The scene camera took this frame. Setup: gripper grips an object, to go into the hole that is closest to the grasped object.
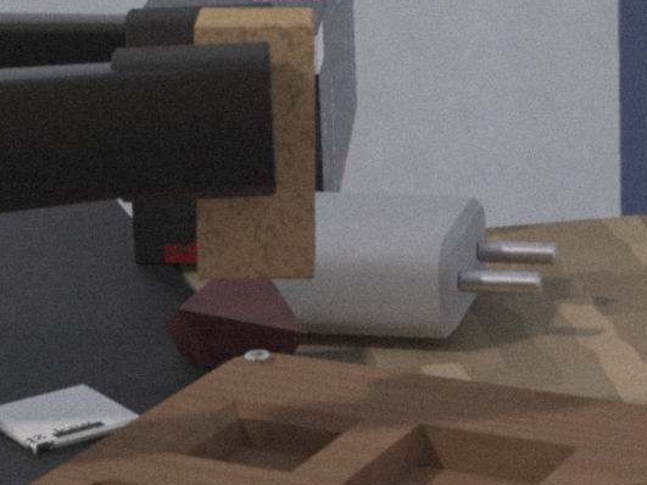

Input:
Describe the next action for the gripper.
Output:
Swing the object's tail end 2 degrees to the left and 4 degrees nearer to the camera, pivoting on its tip. Roll it 29 degrees clockwise, as seen from its tail end. Move the object 1 mm to the left. Then push it straight in.

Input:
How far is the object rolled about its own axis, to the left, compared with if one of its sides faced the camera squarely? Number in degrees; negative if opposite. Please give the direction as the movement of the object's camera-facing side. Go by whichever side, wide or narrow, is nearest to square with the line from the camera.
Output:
2
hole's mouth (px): (261, 434)
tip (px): (257, 266)
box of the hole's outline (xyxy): [174, 405, 346, 466]
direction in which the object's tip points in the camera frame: [-0.01, 0.98, 0.18]
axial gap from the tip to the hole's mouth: 27 mm
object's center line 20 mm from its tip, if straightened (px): (251, 138)
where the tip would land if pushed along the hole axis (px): (266, 433)
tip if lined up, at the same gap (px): (253, 267)
